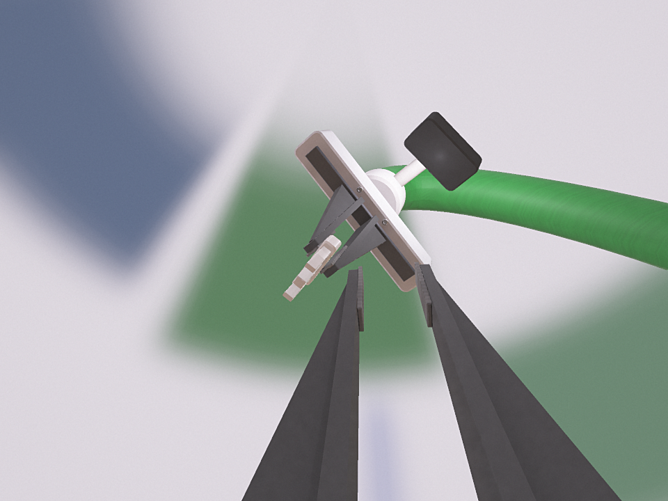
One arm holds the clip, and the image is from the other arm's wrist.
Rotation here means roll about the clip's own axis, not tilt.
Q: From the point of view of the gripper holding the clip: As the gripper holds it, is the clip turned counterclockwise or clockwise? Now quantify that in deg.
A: 14.1° clockwise

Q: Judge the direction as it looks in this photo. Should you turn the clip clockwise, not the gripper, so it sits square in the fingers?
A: yes

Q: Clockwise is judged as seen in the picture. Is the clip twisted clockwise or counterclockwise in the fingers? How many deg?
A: 14.1° counterclockwise

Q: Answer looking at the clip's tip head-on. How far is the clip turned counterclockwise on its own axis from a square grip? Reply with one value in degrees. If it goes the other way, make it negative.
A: 14.1
